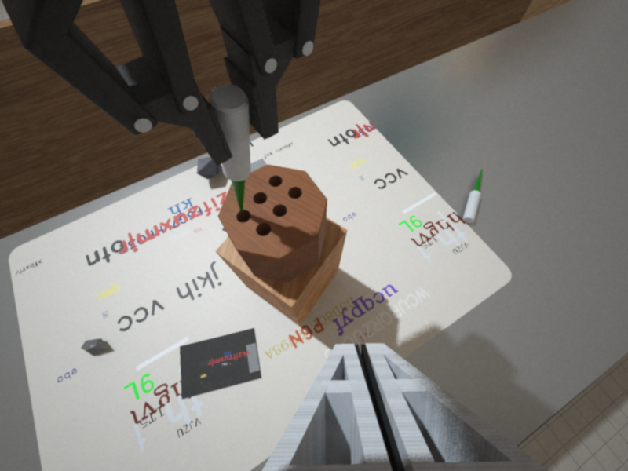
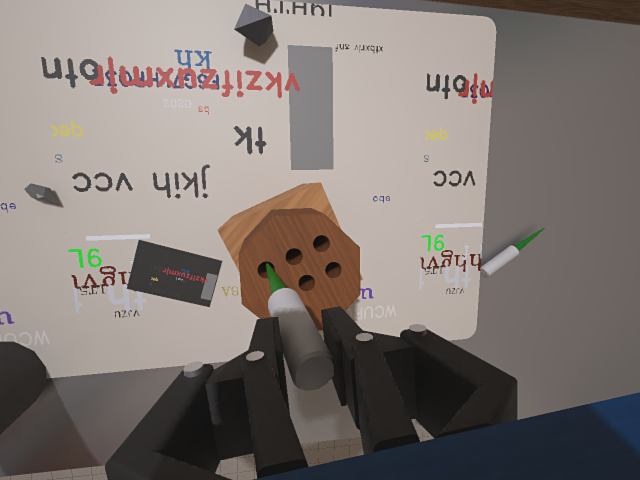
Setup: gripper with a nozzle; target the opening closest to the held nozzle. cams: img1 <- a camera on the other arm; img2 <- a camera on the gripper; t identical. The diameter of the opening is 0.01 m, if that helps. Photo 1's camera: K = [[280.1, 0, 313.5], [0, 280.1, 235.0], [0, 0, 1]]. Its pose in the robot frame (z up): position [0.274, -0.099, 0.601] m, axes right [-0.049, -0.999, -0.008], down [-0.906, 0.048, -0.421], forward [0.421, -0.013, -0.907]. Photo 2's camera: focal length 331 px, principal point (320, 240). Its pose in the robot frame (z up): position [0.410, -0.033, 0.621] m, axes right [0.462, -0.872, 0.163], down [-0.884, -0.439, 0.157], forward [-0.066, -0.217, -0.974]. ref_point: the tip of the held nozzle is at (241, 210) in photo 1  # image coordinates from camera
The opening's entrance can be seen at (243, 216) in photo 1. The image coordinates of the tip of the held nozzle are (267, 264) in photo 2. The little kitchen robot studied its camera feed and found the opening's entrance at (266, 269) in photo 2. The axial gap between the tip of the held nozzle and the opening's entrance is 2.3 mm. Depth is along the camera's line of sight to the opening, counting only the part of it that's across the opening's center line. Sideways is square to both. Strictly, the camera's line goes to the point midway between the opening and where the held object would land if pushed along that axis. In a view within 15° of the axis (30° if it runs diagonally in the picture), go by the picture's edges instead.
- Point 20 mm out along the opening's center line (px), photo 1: (235, 200)
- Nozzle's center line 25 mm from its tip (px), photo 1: (239, 191)
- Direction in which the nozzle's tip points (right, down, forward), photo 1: [-0.18, 0.37, 0.91]
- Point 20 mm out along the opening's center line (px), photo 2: (266, 279)
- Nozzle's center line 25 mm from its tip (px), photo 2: (275, 282)
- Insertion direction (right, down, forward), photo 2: [-0.16, -0.16, 0.97]
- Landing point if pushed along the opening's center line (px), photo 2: (267, 264)
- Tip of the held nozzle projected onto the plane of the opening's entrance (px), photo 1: (242, 211)
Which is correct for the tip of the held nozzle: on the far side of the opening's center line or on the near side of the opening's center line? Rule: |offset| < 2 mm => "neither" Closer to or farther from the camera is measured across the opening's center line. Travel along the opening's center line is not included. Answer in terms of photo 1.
Far side
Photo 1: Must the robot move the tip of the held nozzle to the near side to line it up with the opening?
Yes
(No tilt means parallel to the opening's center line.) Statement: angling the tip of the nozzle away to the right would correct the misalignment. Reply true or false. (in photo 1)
true
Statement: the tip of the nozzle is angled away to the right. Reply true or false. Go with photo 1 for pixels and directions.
false
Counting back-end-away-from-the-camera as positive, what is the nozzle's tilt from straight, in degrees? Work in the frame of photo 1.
-8 degrees
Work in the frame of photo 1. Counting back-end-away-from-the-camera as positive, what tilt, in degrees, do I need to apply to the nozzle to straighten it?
8 degrees
